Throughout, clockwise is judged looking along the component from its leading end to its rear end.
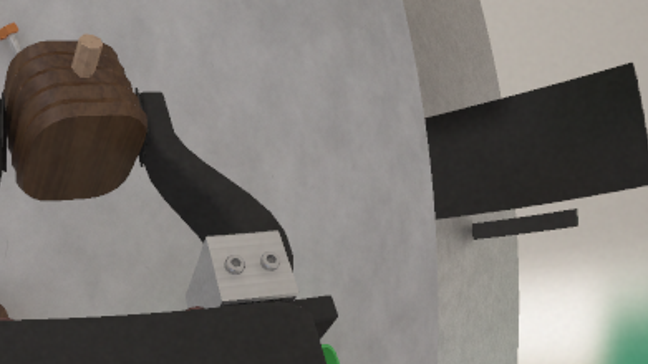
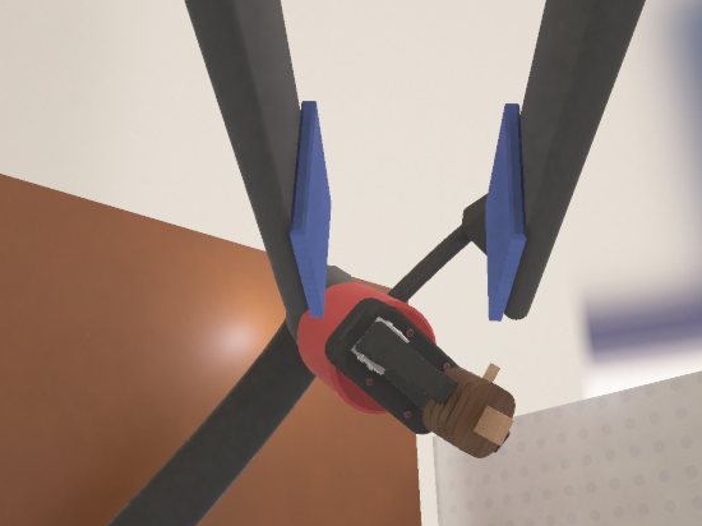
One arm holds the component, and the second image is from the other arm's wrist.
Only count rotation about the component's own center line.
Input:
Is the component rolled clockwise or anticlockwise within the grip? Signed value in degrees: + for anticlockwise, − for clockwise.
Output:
11
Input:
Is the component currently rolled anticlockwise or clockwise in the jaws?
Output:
anticlockwise
